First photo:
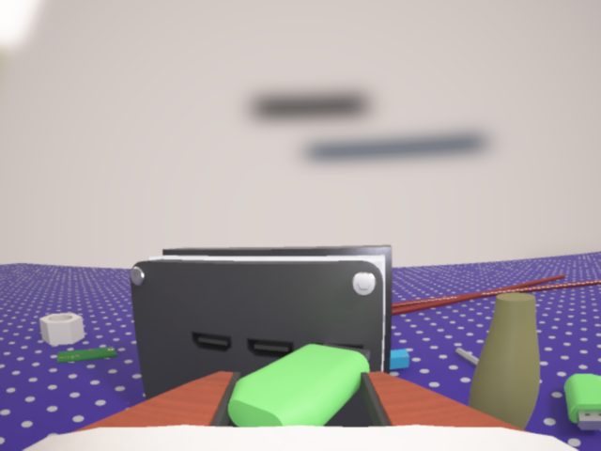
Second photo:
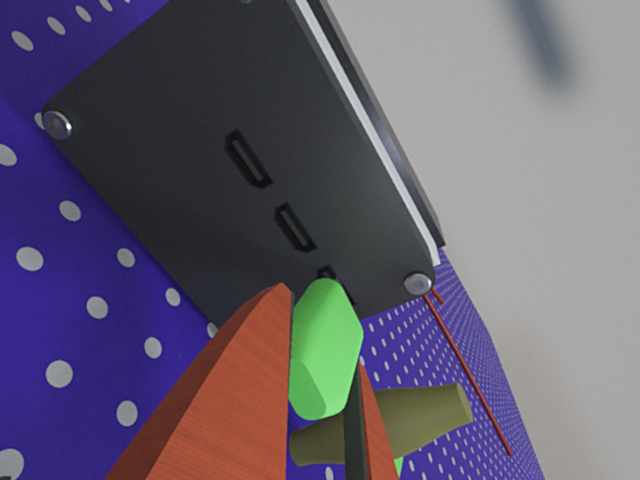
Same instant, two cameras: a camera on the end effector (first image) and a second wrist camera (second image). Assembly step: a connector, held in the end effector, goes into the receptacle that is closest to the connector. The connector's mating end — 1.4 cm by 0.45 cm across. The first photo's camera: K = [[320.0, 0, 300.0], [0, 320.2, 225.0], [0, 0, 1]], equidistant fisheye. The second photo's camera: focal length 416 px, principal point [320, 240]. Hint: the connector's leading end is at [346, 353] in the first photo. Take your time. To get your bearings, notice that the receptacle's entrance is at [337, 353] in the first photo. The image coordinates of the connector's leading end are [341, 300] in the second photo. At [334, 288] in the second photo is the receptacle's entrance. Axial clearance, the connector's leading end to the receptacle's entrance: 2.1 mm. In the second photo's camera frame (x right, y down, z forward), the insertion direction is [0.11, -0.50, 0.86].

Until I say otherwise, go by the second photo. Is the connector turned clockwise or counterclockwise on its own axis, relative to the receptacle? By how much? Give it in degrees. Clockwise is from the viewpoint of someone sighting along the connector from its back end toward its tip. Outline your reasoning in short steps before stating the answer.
Across its tip, its midline runs from [330, 278] to [352, 321]
Matched to the receptacle, that would run from [329, 278] to [352, 321]
So it's rolled about 2° clockwise
So: clockwise, 2°

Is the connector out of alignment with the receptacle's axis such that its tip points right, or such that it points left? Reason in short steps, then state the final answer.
Tip at [341, 300]
30 mm back along its center line: [316, 355]
If it were straight, that would be at [332, 387]
The difference has a component of 19.3 px left
At about 4.73 px/mm, that's 19.3 / 4.73 = 4.1 mm
Its back end leans asin(4.1 / 30) = 8° that way, so its tip points right
So: right

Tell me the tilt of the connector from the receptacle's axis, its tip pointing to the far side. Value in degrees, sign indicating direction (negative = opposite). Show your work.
Tip at [341, 300]
30 mm back along its center line: [316, 355]
If it were straight, that would be at [332, 387]
The difference has a component of 24.8 px to the near side
At about 3.33 px/mm, that's 24.8 / 3.33 = 7.4 mm
Its back end leans asin(7.4 / 30) = 14° that way, so its tip points to the far side
So: 14

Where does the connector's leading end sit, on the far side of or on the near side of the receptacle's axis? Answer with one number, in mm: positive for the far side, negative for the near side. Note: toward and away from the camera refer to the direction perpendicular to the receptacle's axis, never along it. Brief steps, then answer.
The second photo: tip at [341, 300], receptacle at [334, 288]
The first photo: tip at [346, 353], receptacle at [337, 353]
Let g be the gap along the axis, d the offset away from the second photo's camera, and s the offset to the right in the second photo
s ≈ 2.3 mm
In the second photo it looks 2.9 mm out along the axis: 0.6 g + 0.8 d - 0.01 s = 2.9
In the first photo it looks 2.6 mm across the axis (right is positive): 0.96 d + 0.27 s = 2.6
Solving: g = 2.1 mm, d = 2.1 mm
So: 2.1

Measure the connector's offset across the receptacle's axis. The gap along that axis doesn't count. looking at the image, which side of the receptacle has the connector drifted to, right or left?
right

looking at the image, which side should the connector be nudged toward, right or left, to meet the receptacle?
left
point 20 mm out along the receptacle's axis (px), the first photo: [325, 382]
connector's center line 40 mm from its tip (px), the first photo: [261, 415]
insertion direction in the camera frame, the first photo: [0.25, 0.02, 0.97]
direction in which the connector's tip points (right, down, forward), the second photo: [0.22, -0.25, 0.94]
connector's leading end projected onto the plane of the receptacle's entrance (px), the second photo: [341, 295]
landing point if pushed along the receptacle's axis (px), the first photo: [347, 351]

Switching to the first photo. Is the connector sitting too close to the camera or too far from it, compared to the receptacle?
Too close

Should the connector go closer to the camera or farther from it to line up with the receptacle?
Farther
